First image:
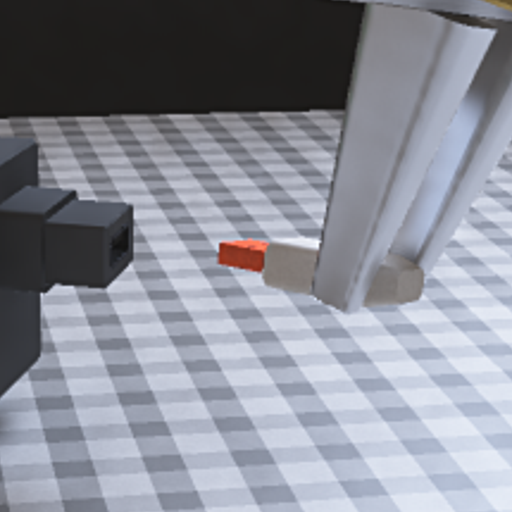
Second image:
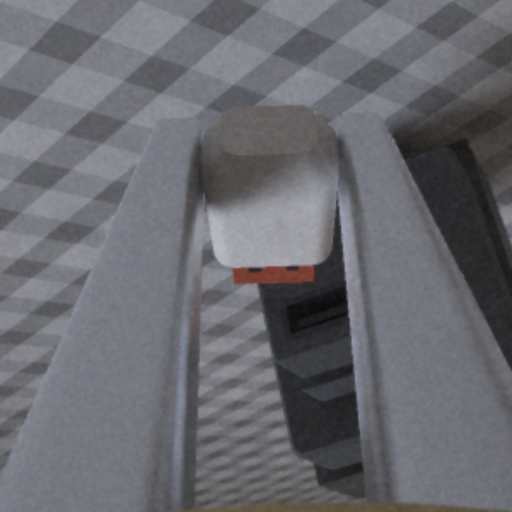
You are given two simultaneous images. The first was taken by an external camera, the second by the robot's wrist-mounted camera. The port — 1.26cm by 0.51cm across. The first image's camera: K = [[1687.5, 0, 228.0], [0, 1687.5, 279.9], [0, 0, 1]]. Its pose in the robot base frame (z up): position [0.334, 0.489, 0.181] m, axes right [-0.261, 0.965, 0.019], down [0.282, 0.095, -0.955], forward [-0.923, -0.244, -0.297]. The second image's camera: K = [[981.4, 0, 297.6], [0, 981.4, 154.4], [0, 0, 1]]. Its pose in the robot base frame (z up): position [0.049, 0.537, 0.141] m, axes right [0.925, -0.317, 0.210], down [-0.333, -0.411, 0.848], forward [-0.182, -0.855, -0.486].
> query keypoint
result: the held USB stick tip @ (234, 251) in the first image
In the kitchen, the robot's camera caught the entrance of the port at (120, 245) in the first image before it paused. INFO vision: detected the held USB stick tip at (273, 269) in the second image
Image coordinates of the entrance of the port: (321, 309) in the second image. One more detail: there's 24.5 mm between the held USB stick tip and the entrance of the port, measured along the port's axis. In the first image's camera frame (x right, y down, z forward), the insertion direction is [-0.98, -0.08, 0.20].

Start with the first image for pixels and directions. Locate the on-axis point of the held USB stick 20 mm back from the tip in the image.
(317, 268)
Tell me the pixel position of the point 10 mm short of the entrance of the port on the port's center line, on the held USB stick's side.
(166, 249)
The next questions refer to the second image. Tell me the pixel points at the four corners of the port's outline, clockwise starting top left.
(285, 306), (351, 283), (359, 311), (291, 334)
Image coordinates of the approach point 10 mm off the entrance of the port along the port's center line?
(300, 292)
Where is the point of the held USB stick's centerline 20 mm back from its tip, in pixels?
(271, 210)
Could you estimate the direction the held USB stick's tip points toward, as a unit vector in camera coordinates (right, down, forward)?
[-0.01, 0.49, 0.87]
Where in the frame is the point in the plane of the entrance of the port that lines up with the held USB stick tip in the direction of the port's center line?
(328, 312)
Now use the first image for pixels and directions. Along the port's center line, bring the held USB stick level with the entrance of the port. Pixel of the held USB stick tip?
(118, 242)
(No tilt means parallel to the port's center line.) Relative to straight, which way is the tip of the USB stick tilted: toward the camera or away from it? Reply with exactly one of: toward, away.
away
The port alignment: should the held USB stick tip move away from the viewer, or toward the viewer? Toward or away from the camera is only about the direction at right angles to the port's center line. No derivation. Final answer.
away
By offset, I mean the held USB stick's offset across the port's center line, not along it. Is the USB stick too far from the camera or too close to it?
Too close to the camera, by 1.2 mm.
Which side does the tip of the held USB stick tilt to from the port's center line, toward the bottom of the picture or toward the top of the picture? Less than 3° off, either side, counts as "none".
up
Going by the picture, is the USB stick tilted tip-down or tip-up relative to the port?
tip-up
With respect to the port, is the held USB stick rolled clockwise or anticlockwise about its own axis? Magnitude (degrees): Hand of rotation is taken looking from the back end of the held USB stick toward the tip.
clockwise, 9.9°
